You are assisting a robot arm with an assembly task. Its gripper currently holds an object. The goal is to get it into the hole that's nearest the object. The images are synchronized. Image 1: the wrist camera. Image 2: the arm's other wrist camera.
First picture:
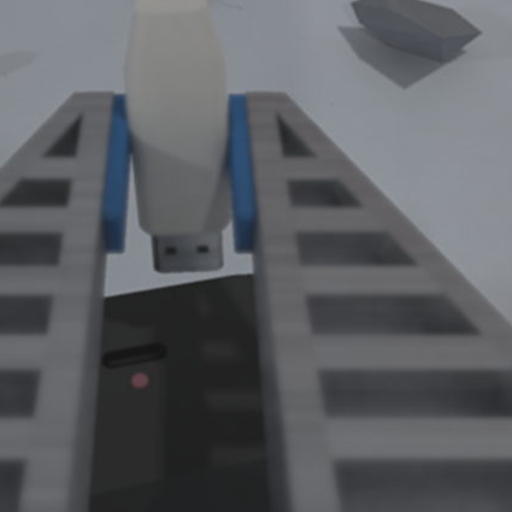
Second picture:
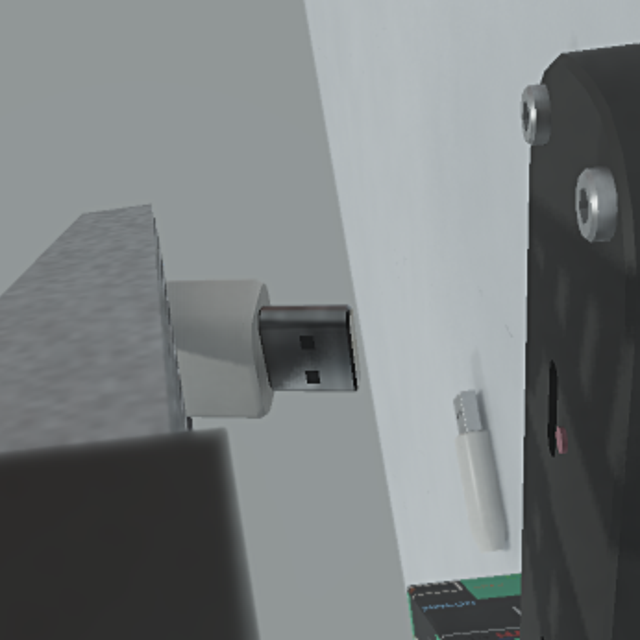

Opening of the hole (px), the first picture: (134, 355)
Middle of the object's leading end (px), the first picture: (188, 267)
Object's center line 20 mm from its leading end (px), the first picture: (178, 113)
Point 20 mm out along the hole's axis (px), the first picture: (124, 242)
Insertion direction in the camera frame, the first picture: [0.02, 0.79, 0.61]
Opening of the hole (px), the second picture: (552, 409)
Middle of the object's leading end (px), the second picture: (355, 349)
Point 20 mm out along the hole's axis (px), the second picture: (295, 427)
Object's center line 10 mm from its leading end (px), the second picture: (229, 349)
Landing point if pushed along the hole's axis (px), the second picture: (556, 332)
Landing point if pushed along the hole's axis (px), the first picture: (189, 347)

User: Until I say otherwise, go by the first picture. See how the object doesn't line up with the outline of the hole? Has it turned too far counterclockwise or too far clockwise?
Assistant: clockwise

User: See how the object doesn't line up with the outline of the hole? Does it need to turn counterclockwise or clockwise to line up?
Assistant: counterclockwise

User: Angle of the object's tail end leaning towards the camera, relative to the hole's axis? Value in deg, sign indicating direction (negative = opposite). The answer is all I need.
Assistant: -10

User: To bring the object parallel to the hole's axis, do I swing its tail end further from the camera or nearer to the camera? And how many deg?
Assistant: Nearer, 10°

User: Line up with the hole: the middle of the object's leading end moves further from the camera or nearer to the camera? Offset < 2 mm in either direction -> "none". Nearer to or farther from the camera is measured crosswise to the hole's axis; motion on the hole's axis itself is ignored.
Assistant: none

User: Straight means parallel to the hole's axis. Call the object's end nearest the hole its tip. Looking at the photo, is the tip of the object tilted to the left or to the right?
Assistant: To the right.

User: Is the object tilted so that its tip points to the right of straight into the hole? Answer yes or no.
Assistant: yes

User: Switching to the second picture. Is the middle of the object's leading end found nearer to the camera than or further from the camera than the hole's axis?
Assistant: Nearer

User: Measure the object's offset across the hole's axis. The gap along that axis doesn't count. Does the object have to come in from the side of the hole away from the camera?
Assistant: No
